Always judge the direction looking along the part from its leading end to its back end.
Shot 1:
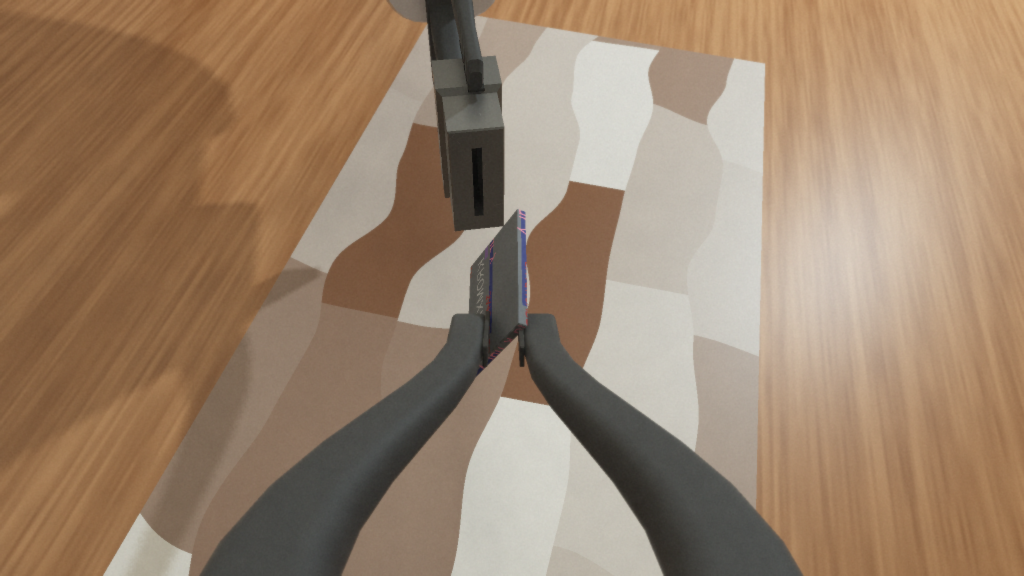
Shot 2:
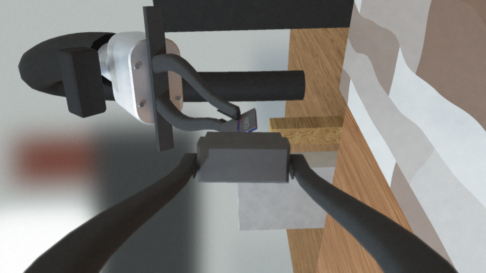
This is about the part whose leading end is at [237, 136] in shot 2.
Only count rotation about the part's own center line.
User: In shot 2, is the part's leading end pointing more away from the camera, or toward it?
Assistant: Toward
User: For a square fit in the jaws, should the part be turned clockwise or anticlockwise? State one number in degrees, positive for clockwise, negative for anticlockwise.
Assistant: +28
